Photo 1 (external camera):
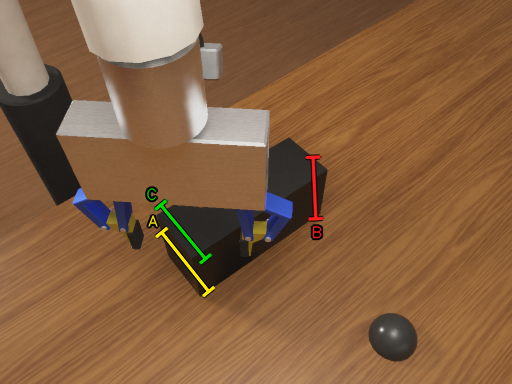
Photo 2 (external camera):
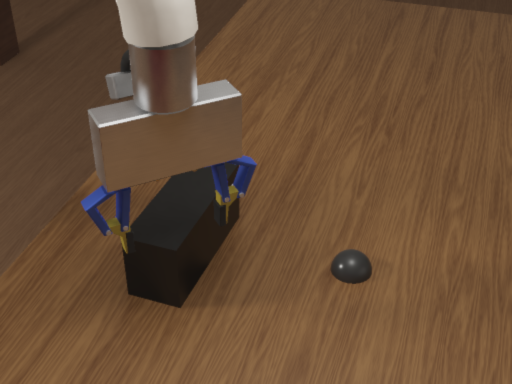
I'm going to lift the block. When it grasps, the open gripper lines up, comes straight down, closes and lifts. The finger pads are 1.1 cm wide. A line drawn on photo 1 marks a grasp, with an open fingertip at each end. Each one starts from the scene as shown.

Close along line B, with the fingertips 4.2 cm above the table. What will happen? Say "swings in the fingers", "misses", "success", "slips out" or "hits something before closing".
slips out

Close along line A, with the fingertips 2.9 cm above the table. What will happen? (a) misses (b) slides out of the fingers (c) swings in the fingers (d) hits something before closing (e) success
c
